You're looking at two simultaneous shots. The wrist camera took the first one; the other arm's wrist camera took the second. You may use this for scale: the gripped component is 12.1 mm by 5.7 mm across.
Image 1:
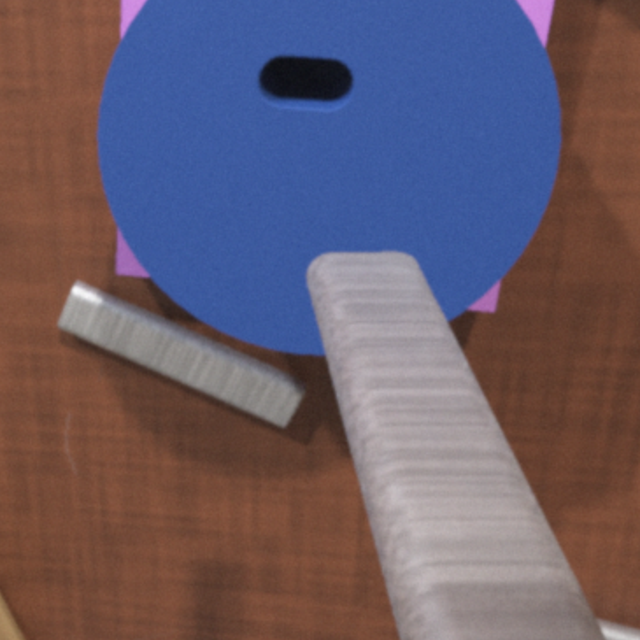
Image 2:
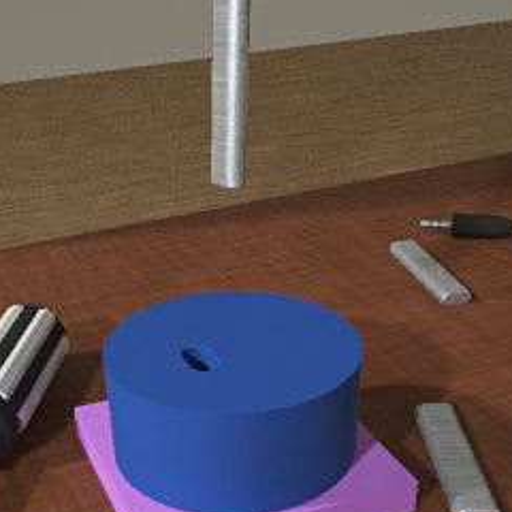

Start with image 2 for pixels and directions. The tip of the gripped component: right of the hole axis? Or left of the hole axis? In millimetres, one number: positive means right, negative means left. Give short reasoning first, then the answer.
Leading end at [228, 185], hole at [200, 358]
Gap along the axis ≈ 41.0 mm
Pushed straight in, it lands at [231, 336]
Its miss has a component of 32.2 px right
Scale that way ≈ 3.77 px/mm
Offset = 32.2 / 3.77 = 8.5 mm
So: +8.5
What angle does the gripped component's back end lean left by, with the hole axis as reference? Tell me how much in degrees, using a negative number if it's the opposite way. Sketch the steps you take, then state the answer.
Leading end at [228, 185]
30 mm back along its center line: [230, 50]
If it were straight, that would be at [224, 52]
The difference has a component of 6.6 px right
At about 4.4 px/mm, that's 6.6 / 4.4 = 1.5 mm
Its back end leans asin(1.5 / 30) = 3° that way, so its leading end points left
So: -3
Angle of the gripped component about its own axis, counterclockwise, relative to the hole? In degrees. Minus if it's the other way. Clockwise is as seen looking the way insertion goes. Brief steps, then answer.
Across its leading end, its midline runs from [218, 186] to [237, 185]
Matched to the hole, that would run from [218, 185] to [237, 185]
So it's rolled about 2° counterclockwise
So: +2
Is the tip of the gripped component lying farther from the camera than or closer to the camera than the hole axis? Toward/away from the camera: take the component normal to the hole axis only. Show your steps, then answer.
Leading end at [228, 185], hole at [200, 358]
Gap along the axis ≈ 41.0 mm
Pushed straight in, it lands at [231, 336]
Its miss has a component of 20.2 px farther from the camera
Scale that way ≈ 1.78 px/mm
Offset = 20.2 / 1.78 = 11.3 mm
So: Farther
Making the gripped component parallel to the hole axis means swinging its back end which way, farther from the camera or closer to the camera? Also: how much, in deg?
11° closer
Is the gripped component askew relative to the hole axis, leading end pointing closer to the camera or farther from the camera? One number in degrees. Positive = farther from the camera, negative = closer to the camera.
-11
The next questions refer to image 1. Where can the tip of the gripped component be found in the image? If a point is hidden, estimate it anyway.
[362, 273]
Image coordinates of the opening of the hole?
[305, 83]
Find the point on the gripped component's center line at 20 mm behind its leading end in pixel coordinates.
[406, 390]
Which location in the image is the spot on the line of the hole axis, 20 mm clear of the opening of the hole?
[303, 114]
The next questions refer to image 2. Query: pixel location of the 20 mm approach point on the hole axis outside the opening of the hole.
[196, 286]
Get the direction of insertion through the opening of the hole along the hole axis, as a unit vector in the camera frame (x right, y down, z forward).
[0.02, 0.81, 0.58]
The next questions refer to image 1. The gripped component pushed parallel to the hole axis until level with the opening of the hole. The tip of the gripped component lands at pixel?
[349, 165]
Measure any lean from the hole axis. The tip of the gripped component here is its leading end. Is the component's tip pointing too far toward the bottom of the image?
No
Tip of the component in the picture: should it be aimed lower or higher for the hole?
lower
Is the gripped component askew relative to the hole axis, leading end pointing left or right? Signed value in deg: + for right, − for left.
-9
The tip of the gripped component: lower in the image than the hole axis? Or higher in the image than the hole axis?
Lower
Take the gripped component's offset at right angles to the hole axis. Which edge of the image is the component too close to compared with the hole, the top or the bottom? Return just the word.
bottom
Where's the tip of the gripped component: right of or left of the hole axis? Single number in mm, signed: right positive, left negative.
+7.1
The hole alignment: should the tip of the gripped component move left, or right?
Left
